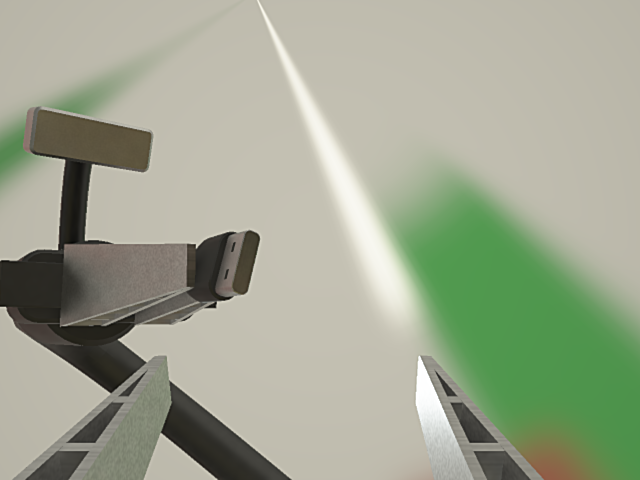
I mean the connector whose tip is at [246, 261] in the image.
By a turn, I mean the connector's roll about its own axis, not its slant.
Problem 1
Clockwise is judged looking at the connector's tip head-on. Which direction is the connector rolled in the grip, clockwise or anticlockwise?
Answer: clockwise
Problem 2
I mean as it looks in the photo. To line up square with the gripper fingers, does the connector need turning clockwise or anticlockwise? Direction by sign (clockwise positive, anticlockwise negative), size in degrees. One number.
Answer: -15
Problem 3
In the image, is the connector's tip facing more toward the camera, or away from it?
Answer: toward
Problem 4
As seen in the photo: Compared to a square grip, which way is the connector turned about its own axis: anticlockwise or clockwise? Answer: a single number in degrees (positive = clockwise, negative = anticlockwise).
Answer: 15
